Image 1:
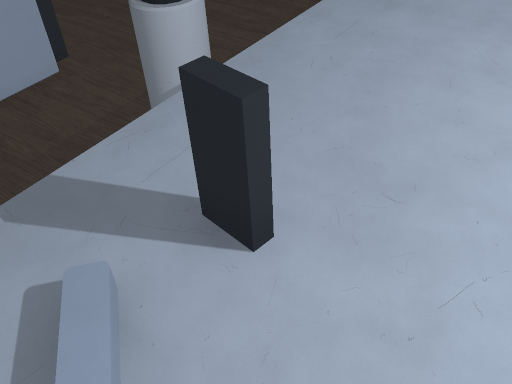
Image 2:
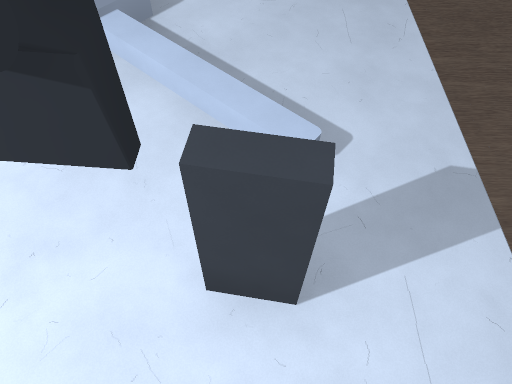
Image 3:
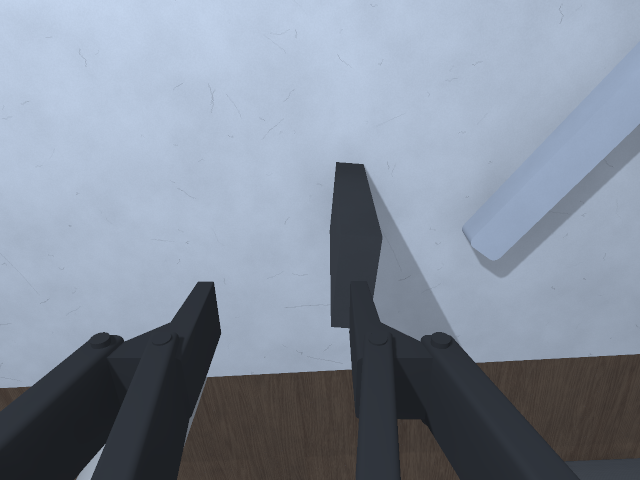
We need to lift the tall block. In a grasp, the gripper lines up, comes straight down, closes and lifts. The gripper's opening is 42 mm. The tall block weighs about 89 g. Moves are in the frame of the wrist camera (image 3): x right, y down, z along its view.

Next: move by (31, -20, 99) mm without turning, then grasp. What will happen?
It's held firmly, and lifts cleanly.
